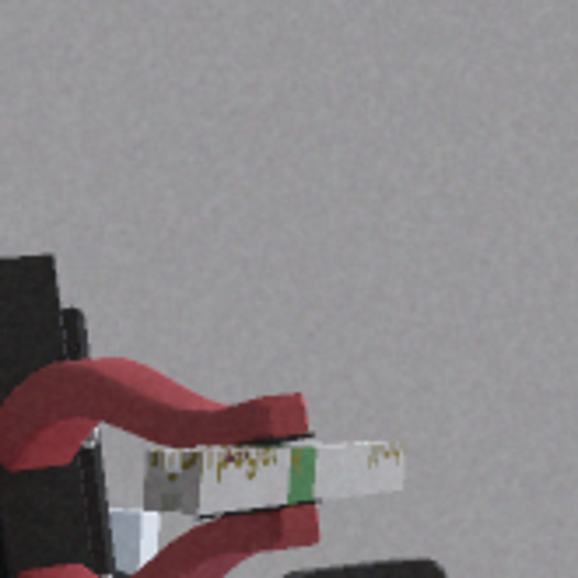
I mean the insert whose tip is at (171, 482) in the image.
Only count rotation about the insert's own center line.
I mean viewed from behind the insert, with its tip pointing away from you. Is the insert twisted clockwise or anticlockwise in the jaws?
anticlockwise
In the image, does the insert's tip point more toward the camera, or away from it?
toward
